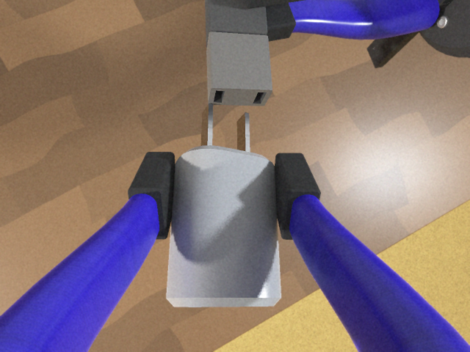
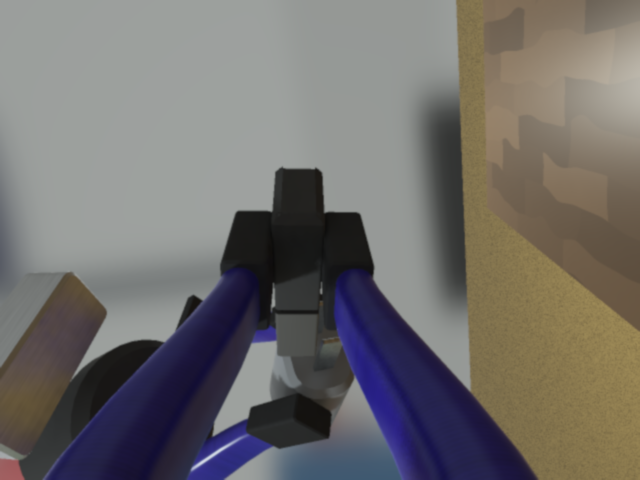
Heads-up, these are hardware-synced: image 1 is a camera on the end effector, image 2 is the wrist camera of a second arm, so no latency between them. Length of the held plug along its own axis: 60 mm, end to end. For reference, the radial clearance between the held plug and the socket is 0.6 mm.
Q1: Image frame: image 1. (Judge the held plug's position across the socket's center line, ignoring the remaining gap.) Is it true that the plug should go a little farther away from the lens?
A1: No
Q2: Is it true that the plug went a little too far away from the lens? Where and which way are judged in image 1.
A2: Yes
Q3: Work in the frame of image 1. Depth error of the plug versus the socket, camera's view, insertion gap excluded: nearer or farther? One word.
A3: farther
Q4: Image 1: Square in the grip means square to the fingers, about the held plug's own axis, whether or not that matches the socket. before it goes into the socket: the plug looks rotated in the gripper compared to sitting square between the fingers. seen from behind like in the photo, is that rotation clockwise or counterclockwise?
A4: clockwise
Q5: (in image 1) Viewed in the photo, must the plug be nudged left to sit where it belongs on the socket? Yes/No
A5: No
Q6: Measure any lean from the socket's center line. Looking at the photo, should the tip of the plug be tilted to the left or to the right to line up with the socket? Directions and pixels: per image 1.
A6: To the left.
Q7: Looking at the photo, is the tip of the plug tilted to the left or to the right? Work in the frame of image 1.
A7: To the right.
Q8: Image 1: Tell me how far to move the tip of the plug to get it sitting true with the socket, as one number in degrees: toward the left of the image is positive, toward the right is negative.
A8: 2°
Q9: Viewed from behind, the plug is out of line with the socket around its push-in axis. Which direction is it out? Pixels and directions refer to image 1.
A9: Clockwise
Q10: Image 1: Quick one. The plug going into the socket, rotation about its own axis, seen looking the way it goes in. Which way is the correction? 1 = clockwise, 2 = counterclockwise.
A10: 2
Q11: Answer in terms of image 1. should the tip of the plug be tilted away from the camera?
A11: no
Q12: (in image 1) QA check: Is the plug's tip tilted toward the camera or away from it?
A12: The tip is tilted 7° away from the camera.
